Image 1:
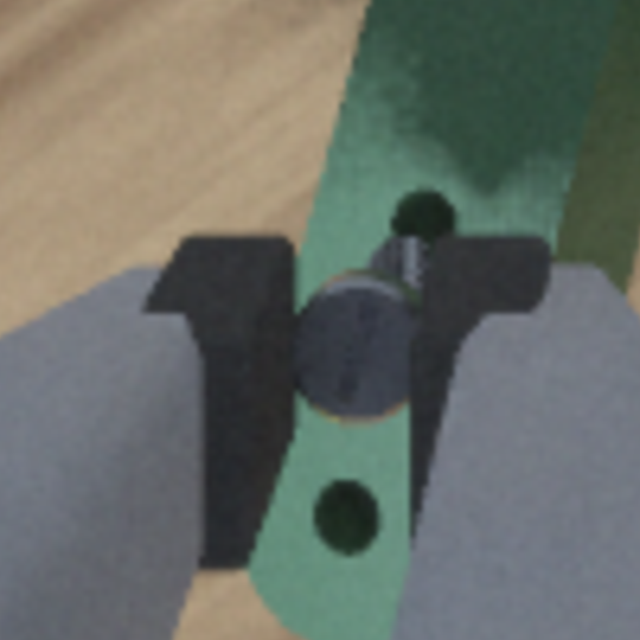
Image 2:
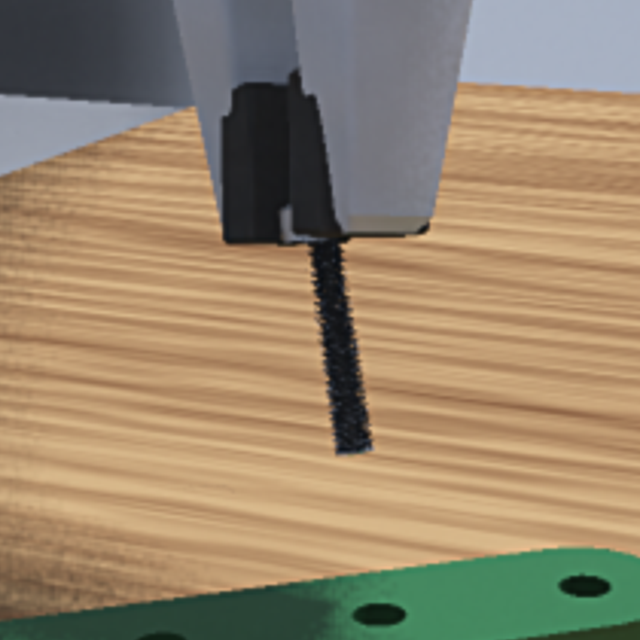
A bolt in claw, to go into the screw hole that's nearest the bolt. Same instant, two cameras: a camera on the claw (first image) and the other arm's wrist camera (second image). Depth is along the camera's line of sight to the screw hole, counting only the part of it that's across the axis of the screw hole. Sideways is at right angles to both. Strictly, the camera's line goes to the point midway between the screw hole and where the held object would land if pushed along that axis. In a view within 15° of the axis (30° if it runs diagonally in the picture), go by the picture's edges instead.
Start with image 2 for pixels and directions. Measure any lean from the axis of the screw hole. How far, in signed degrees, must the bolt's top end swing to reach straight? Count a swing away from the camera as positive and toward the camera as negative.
-13°
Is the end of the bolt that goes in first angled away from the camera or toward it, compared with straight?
toward
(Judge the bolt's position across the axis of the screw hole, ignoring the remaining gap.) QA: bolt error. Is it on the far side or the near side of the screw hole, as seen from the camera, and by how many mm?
Far side, 3.3 mm
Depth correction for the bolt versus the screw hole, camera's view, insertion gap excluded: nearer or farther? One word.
nearer
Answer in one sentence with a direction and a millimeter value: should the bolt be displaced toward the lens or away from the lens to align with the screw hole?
It should be displaced 3.3 mm toward the lens.
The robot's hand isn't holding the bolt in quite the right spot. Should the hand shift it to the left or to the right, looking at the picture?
It should shift it to the right.
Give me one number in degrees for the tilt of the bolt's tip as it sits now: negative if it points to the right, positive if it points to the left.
-8°
